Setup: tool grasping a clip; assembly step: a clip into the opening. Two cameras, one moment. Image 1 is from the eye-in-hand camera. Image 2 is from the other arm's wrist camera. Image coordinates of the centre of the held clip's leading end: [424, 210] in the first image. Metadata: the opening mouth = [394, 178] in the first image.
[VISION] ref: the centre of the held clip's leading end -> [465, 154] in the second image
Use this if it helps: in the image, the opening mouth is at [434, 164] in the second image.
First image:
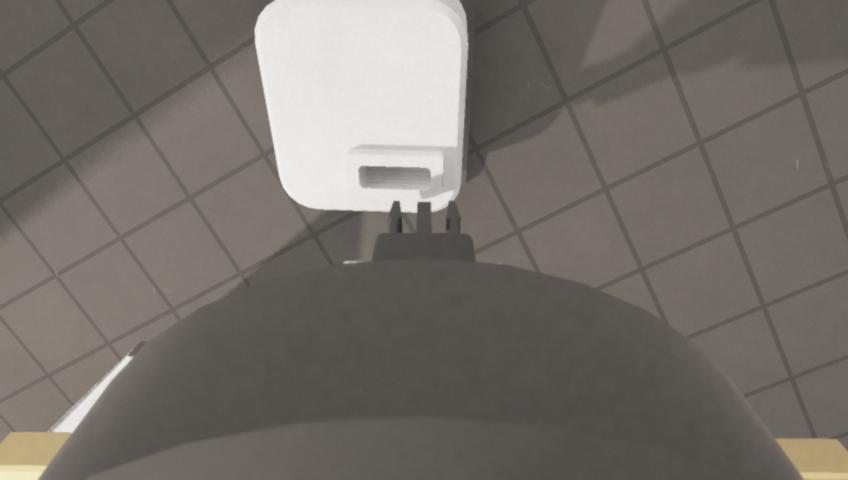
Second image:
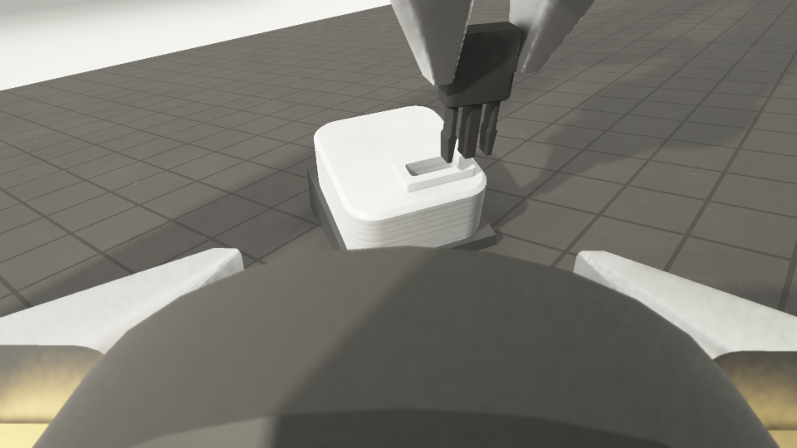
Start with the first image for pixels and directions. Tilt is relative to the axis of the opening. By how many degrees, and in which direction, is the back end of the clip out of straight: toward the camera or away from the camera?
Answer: 6°, toward the camera
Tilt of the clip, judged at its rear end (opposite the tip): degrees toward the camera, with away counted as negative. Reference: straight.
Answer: 6°
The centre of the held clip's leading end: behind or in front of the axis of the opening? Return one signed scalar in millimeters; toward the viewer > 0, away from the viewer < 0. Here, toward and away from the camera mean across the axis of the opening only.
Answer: -4.5
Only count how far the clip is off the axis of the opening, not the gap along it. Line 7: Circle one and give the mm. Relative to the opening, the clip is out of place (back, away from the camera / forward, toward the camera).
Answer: Back, away from the camera, 4.5 mm
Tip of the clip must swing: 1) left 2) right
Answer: 2
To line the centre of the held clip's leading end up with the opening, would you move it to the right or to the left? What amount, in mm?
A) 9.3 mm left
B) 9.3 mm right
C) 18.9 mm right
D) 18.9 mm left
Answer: A
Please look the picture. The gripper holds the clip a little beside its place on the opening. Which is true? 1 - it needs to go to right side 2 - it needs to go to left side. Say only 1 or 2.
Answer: 2
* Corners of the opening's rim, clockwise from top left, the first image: [357, 165], [430, 167], [430, 190], [359, 188]
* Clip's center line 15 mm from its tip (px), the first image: [424, 237]
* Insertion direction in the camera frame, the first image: [0.06, -0.57, 0.82]
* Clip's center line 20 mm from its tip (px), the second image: [473, 98]
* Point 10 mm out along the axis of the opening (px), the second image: [436, 140]
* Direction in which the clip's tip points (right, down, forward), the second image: [-0.05, 0.77, 0.64]
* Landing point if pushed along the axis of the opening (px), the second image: [463, 169]
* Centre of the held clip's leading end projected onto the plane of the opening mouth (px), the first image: [425, 198]
